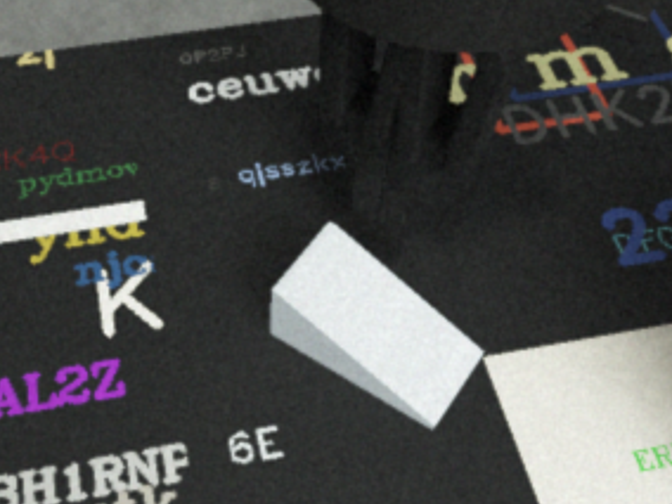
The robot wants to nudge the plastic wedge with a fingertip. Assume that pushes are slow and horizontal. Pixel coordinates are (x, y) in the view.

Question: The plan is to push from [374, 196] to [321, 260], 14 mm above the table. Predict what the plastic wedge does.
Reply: It slides, and turns counterclockwise by about 20° (seen from above).
